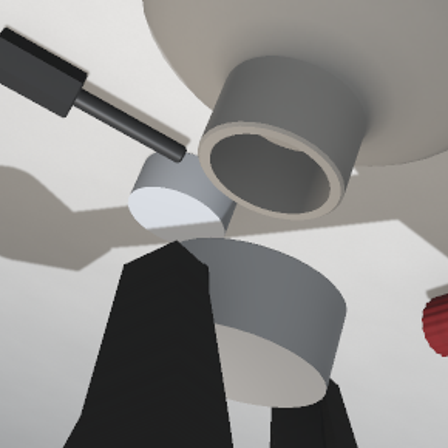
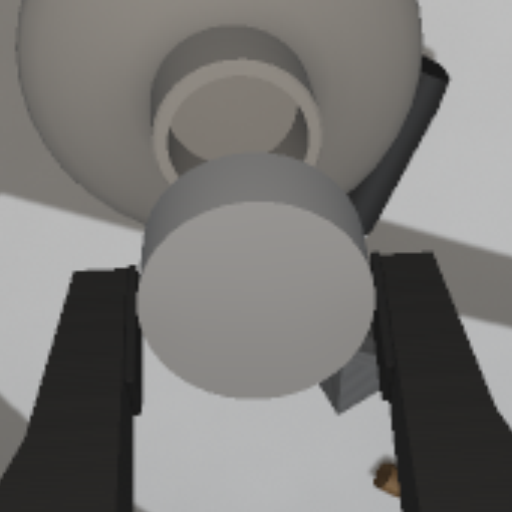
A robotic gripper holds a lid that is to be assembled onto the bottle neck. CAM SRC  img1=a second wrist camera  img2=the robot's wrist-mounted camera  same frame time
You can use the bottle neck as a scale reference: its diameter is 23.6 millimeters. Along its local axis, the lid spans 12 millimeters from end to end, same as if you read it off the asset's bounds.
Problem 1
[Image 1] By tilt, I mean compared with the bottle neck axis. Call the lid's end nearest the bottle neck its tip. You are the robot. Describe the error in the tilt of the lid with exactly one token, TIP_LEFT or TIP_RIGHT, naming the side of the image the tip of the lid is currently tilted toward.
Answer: TIP_LEFT

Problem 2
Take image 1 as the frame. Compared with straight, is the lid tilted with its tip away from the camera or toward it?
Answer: It's tilted with its tip toward the camera.

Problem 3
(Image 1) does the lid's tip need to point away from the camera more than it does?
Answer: yes

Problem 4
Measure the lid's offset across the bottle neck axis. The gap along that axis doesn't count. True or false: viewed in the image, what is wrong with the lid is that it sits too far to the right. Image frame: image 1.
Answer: True

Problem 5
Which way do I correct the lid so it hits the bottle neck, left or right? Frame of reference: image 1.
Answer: left

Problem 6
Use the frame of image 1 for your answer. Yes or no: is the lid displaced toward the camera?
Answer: Yes

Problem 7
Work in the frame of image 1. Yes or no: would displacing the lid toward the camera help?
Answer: No

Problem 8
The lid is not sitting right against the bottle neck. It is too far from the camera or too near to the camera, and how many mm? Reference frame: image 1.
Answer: Too near to the camera, by 3.3 mm.
